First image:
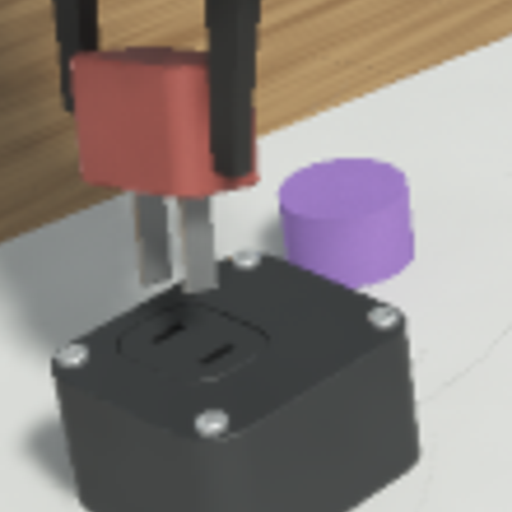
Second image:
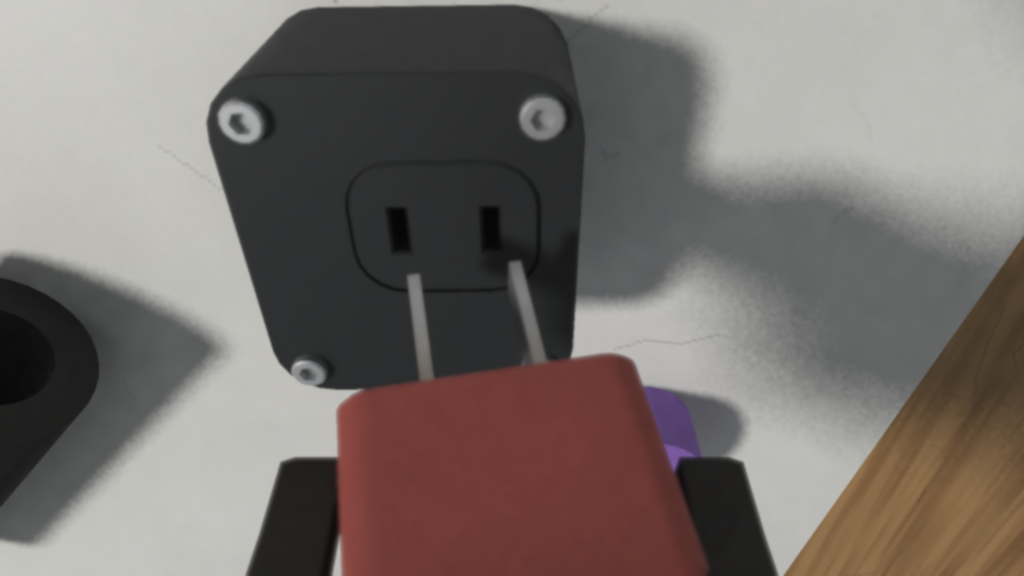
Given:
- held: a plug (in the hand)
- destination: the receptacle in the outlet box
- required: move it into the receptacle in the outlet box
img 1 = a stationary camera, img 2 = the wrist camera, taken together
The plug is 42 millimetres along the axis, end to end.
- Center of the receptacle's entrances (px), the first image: (192, 342)
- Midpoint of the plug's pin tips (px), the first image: (178, 287)
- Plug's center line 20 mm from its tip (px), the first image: (169, 177)
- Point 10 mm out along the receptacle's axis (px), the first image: (184, 295)
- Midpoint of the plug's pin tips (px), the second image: (464, 281)
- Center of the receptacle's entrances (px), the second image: (445, 231)
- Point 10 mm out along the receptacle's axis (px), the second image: (438, 273)
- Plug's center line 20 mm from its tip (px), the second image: (491, 420)
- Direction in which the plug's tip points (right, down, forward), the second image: [-0.19, -0.77, 0.61]
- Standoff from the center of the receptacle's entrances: 10 mm
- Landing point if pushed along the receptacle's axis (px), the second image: (468, 240)
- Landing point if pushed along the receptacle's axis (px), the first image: (186, 333)
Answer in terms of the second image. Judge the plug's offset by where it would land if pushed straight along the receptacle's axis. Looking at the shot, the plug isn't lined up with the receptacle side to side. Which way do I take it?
Left
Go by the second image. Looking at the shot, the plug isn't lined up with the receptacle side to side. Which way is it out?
Right
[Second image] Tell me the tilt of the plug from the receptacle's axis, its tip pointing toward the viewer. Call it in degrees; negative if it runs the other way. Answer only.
+13
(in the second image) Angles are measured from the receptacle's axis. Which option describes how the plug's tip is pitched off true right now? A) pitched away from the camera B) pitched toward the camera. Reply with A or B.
B
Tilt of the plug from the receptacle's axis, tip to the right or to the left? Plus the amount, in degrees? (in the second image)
Left, 13 deg
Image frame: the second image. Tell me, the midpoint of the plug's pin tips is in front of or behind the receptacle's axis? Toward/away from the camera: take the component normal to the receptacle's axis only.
Behind
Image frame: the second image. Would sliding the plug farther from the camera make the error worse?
Yes
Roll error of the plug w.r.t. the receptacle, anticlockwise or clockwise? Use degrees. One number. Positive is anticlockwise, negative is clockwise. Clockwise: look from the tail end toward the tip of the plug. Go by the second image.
-1
